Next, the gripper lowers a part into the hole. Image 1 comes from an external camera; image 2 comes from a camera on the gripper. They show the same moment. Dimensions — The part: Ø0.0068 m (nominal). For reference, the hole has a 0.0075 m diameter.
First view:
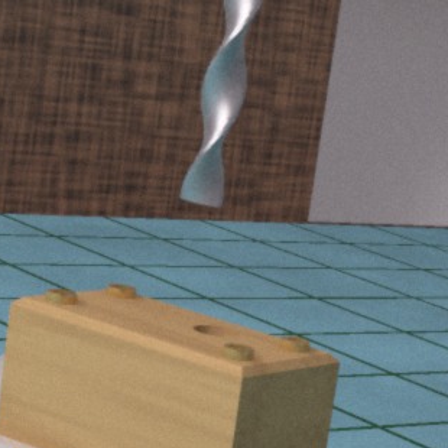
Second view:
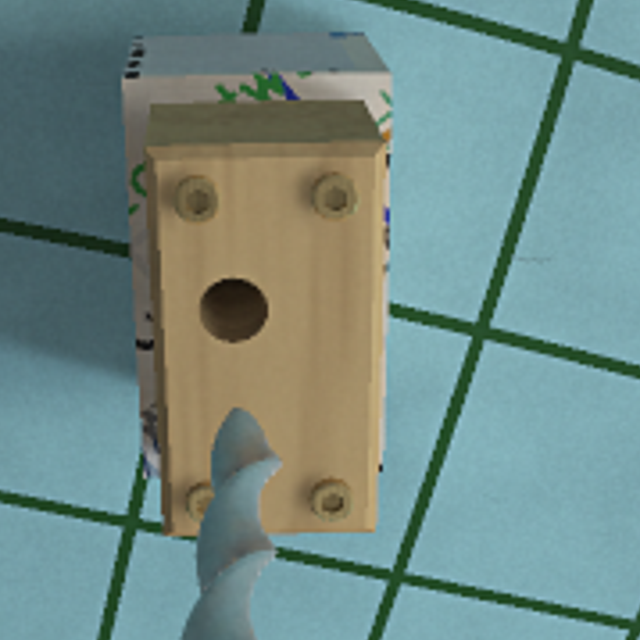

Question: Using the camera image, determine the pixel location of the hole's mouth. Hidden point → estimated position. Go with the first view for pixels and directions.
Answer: [216, 331]

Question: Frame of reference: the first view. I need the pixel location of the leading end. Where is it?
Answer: [200, 202]

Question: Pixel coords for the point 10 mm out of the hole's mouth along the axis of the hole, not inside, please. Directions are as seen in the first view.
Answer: [225, 269]

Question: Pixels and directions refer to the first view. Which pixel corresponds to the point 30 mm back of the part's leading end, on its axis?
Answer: [239, 13]

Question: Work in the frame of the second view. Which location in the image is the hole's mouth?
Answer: [233, 310]

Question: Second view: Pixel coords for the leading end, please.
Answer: [249, 436]

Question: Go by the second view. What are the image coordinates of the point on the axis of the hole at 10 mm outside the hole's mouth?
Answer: [235, 344]

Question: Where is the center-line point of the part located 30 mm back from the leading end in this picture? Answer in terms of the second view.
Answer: [231, 593]

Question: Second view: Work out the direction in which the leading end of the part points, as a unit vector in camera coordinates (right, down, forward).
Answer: [0.09, -0.49, 0.87]

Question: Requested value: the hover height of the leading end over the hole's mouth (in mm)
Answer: 19.5 mm

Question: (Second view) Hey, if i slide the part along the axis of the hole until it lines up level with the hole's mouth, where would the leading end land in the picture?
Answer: [244, 359]

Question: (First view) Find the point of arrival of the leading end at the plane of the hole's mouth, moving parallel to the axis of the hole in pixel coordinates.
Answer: [184, 322]

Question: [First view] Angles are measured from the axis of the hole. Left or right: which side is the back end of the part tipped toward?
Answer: Right

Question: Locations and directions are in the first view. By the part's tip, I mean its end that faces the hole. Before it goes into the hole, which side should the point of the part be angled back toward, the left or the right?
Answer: It should be angled back toward the right.

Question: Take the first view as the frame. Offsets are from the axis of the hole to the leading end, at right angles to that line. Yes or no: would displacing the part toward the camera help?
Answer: Yes

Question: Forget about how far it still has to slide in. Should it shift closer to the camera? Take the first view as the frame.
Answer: Yes

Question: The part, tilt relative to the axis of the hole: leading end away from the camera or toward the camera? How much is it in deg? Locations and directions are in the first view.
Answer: toward, 2 degrees

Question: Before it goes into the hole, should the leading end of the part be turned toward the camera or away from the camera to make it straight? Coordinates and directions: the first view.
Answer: away
